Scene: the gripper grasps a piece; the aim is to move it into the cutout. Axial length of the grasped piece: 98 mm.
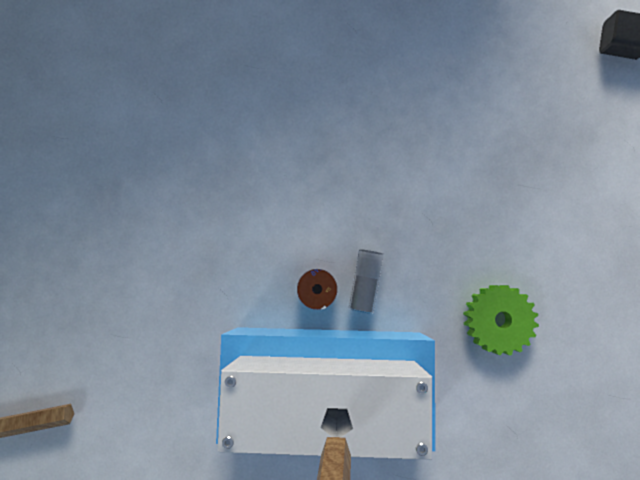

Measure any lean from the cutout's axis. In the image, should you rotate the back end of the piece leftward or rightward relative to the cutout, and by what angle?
Rightward, 4°
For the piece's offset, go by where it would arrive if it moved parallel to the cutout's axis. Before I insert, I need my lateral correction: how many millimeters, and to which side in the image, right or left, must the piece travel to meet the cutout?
1 mm, right
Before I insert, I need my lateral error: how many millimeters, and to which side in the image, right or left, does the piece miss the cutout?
1 mm, left
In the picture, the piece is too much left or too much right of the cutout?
Too much left
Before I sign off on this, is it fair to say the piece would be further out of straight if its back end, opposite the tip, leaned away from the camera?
Yes
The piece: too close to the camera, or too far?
Too far
